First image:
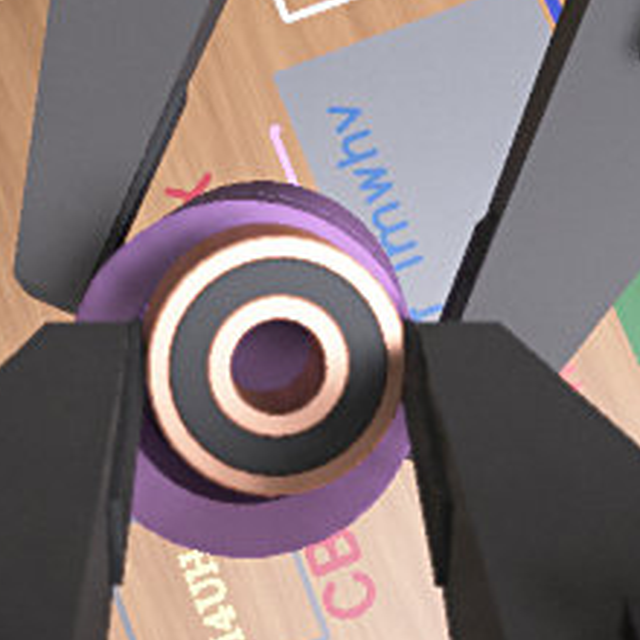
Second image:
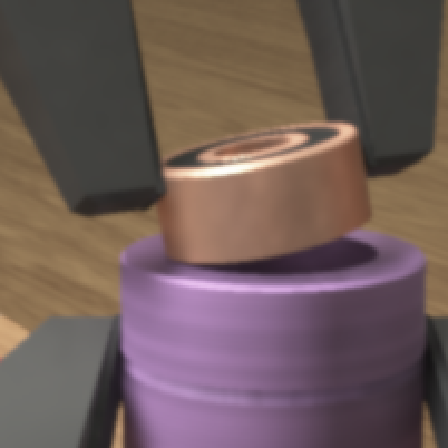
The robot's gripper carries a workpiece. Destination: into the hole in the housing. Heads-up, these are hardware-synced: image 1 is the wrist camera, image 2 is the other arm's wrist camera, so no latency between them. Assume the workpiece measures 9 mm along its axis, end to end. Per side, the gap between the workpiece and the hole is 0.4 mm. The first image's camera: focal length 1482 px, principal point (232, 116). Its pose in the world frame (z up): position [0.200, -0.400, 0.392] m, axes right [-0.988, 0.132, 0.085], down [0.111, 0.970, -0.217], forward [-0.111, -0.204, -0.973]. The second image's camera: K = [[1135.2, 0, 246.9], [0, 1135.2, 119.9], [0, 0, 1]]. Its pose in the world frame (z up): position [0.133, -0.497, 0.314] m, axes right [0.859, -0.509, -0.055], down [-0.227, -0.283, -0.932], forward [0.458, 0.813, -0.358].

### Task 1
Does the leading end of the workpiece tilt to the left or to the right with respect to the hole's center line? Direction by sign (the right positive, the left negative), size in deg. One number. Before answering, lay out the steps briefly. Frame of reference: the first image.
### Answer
Leading end at (264, 344)
10 mm back along its center line: (280, 369)
If it were straight, that would be at (257, 364)
The difference has a component of 22.9 px to the right
At about 12.38 px/mm, that's 22.9 / 12.38 = 1.8 mm
Its back end leans asin(1.8 / 10) = 10° that way, so its leading end points to the left
Answer: -10
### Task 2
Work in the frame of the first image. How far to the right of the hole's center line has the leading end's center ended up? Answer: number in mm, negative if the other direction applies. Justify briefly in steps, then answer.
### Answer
Leading end at (264, 344), hole at (241, 380)
Gap along the axis ≈ 3.0 mm
Pushed straight in, it lands at (265, 339)
Its miss has a component of 24.2 px to the right
Scale that way ≈ 11.15 px/mm
Offset = 24.2 / 11.15 = 2.2 mm
Answer: 2.2
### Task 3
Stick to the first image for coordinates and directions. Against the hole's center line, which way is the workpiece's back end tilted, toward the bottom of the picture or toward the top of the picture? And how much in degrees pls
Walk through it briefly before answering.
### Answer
Leading end at (264, 344)
10 mm back along its center line: (280, 369)
If it were straight, that would be at (257, 364)
The difference has a component of 4.9 px toward the bottom of the picture
At about 12.37 px/mm, that's 4.9 / 12.37 = 0.4 mm
Its back end leans asin(0.4 / 10) = 2° that way, so its leading end points toward the top of the picture
Answer: down, 2 deg
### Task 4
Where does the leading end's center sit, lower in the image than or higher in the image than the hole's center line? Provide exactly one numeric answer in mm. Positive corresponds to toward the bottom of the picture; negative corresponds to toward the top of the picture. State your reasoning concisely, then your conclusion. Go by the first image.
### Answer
Leading end at (264, 344), hole at (241, 380)
Gap along the axis ≈ 3.0 mm
Pushed straight in, it lands at (265, 339)
Its miss has a component of 41.8 px toward the top of the picture
Scale that way ≈ 11.15 px/mm
Offset = 41.8 / 11.15 = 3.7 mm
Answer: -3.7
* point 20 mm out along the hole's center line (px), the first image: (224, 430)
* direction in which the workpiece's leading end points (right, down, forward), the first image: [-0.11, -0.05, 0.99]
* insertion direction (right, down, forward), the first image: [0.07, -0.01, 1.00]
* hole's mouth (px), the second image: (272, 250)
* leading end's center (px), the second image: (268, 230)
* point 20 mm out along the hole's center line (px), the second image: (273, 62)
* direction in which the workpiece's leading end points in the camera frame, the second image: [0.19, 0.97, 0.13]
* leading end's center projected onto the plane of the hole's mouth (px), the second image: (268, 259)
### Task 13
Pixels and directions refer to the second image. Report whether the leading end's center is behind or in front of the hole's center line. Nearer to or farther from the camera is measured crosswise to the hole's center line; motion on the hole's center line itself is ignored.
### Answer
in front
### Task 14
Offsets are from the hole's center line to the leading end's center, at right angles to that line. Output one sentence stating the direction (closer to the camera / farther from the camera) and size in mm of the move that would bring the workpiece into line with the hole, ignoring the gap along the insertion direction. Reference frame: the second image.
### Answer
Move it 4.3 mm farther from the camera.
